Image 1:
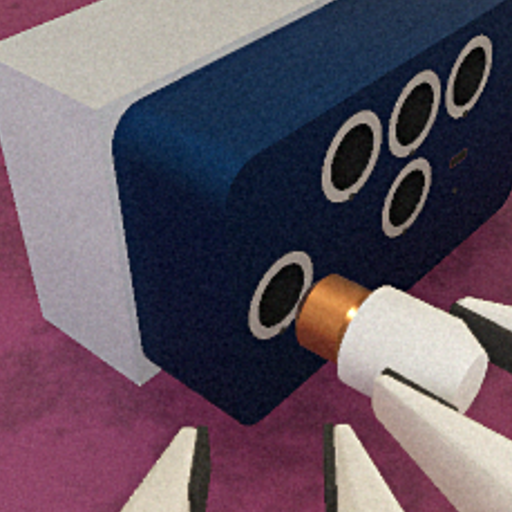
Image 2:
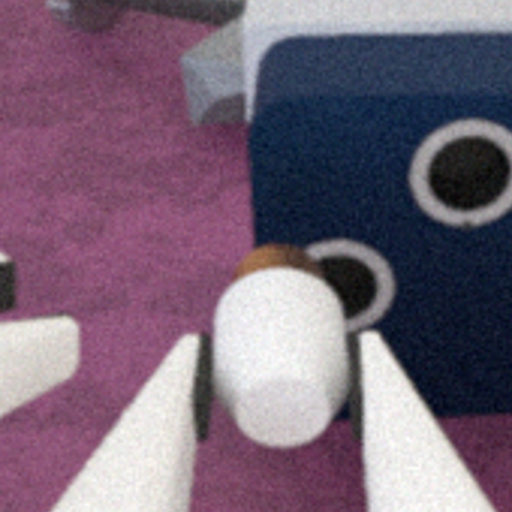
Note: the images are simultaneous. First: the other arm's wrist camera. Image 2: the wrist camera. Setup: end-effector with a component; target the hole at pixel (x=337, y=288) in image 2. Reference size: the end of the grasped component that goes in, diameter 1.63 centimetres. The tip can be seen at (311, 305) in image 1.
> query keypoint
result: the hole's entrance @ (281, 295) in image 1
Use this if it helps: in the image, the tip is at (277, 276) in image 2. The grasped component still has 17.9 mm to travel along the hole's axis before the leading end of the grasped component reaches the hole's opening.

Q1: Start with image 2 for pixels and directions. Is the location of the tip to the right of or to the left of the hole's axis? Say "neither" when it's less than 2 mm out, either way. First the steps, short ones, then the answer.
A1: Tip at (277, 276), hole at (337, 288)
Gap along the axis ≈ 17.9 mm
Pushed straight in, it lands at (280, 225)
Its miss has a component of 57.6 px left
Scale that way ≈ 5.04 px/mm
Offset = 57.6 / 5.04 = 11.4 mm
Final answer: left

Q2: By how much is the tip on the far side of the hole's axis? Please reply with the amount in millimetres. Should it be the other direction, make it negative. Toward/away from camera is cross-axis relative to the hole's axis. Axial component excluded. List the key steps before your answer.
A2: Image 2: tip at (277, 276), hole at (337, 288)
Image 1: tip at (311, 305), hole at (281, 295)
Let g be the gap along the axis, d the offset away from image 2's camera, and s the offset to the right in image 2
s ≈ -11.4 mm
In image 2 it looks -2.5 mm out along the axis: 0.56 g + 0.83 d + 0.04 s = -2.5
In image 1 it looks 6.4 mm out along the axis: 0.87 g + 0.37 d + 0.33 s = 6.4
Solving: g = 17.8 mm, d = -14.5 mm
Final answer: -14.5
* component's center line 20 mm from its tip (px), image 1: (393, 347)
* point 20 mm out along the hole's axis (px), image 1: (349, 334)
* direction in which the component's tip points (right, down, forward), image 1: [-0.80, -0.38, 0.46]
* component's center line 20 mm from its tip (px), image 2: (280, 344)
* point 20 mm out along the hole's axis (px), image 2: (340, 348)
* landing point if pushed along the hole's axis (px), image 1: (247, 269)

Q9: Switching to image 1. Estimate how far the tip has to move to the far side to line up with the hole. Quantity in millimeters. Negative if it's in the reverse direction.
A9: 18.6

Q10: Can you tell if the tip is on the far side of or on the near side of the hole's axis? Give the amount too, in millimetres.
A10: near side, 18.6 mm
